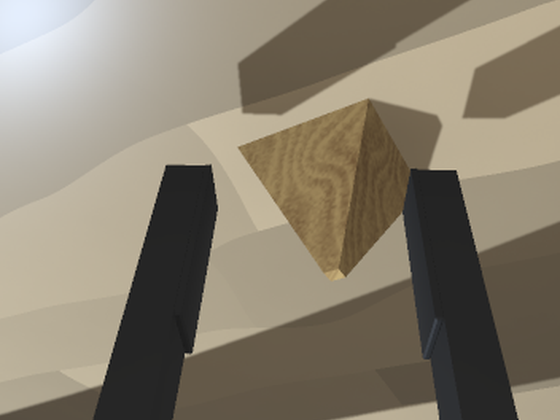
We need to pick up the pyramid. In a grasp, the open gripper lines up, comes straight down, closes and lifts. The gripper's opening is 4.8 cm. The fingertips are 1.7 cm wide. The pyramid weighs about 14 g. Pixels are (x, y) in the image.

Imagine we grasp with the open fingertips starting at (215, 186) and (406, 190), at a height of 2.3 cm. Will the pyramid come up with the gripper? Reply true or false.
false
